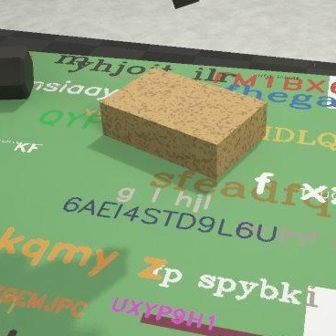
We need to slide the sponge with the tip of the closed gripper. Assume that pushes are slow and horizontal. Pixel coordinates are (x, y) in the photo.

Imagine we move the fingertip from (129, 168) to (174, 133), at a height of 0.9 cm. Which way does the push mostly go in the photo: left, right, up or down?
right

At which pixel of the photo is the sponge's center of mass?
(182, 118)

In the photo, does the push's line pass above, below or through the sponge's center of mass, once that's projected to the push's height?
Through it

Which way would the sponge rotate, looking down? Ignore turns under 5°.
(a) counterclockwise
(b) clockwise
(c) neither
c
